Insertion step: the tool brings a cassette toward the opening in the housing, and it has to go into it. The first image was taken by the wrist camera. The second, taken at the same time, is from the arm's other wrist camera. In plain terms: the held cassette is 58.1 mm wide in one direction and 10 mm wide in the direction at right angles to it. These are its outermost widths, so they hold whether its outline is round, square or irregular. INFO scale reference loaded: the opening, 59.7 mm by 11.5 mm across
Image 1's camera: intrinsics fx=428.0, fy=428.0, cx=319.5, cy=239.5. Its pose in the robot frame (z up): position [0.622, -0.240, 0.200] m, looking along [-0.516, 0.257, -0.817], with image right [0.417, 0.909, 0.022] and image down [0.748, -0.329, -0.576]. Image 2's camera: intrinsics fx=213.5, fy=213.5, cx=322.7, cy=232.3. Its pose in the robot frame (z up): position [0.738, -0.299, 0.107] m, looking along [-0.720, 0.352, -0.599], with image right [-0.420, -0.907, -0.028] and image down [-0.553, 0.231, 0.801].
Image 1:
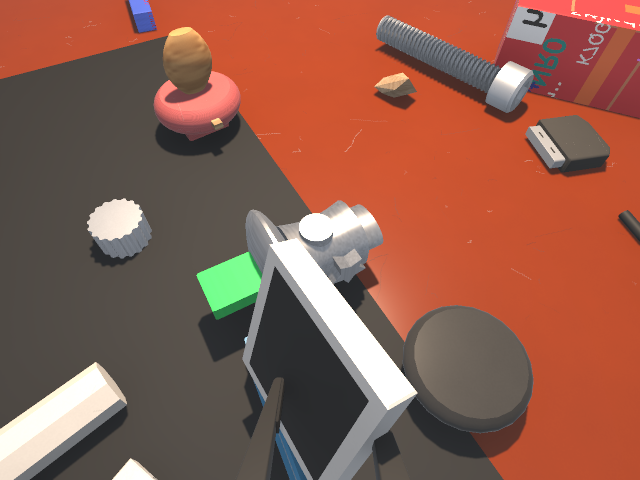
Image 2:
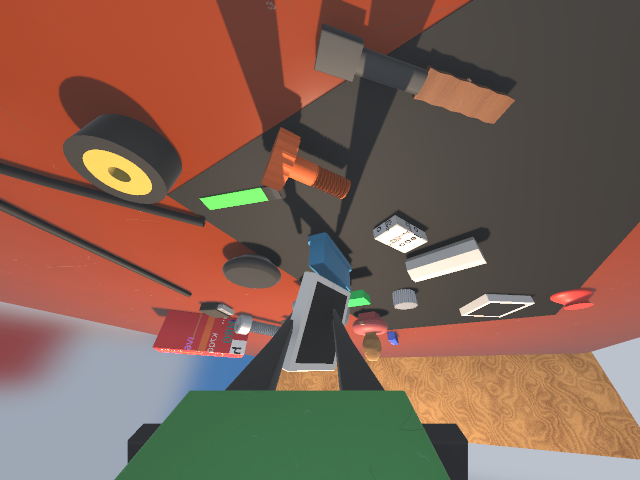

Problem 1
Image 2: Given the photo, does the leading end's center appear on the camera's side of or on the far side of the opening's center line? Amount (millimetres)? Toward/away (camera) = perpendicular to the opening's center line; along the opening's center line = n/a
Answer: Camera's side, 8 mm
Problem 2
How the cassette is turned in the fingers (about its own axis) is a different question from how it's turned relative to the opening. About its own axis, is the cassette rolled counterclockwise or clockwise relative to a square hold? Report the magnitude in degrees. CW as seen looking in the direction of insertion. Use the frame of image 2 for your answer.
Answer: Counterclockwise, 33.5°
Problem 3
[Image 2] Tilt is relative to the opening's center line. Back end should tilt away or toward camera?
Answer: toward
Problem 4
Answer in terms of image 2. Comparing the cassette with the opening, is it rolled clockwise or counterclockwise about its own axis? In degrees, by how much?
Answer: Counterclockwise, 6.7°
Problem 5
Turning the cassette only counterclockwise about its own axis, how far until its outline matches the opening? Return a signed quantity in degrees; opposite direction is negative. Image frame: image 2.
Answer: -6.7
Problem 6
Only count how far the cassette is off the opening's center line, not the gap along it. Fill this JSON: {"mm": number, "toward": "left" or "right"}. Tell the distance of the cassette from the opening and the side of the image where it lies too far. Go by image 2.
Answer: {"mm": 1, "toward": "left"}
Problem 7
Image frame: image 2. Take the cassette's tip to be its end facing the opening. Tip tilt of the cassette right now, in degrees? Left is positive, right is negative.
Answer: -13.5°
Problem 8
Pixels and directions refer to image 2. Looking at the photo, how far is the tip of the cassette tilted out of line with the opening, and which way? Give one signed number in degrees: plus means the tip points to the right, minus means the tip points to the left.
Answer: 13.5°
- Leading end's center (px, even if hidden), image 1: (288,418)
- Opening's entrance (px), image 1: (286,400)
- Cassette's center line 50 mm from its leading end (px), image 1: (323,338)
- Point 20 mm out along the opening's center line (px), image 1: (284,385)
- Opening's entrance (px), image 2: (331,279)
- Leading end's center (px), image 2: (330,282)
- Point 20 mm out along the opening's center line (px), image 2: (331,302)
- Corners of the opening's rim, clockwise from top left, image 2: (310,265), (323,263), (349,290), (338,292)
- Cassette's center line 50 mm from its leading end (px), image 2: (314,348)
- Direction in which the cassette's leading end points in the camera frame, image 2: [0.25, -0.89, 0.37]
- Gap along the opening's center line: 7 mm
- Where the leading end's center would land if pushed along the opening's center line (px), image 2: (330,275)
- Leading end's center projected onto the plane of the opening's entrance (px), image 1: (289,423)
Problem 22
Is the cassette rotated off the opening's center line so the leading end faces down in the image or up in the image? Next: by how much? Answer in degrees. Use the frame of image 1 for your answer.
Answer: Down, 13.7°
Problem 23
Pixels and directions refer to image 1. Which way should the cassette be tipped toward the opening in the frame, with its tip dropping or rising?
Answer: rising
